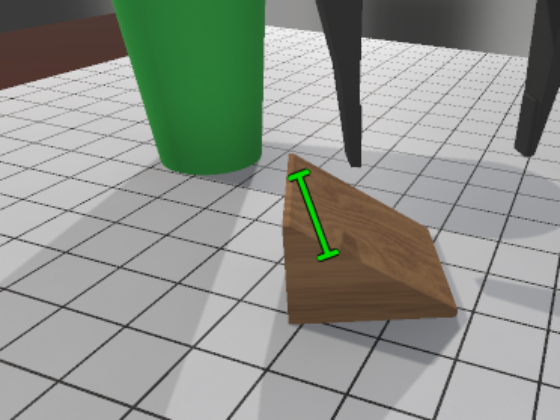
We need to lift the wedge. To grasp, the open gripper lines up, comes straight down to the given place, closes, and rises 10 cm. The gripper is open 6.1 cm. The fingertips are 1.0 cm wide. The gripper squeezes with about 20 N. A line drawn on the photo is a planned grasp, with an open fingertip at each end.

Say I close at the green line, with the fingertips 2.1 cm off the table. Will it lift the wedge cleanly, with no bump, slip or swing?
No
